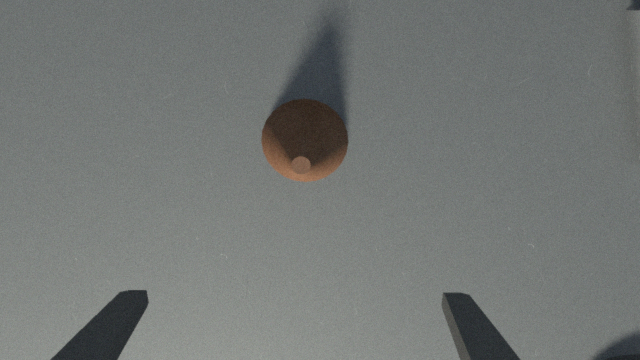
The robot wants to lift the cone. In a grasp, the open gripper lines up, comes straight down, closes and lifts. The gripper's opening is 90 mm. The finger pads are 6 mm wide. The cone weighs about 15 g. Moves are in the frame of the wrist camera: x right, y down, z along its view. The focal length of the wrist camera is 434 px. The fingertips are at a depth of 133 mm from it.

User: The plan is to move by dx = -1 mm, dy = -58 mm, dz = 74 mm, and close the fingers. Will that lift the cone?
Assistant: No

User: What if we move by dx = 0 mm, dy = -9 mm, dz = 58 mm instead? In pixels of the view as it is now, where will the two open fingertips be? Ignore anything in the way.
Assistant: (200, 240) and (404, 241)

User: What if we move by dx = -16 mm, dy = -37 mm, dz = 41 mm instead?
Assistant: (148, 176) and (373, 176)

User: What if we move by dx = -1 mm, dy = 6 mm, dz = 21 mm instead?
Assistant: (169, 298) and (423, 300)

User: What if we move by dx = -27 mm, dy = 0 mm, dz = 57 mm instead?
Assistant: (137, 261) and (342, 262)
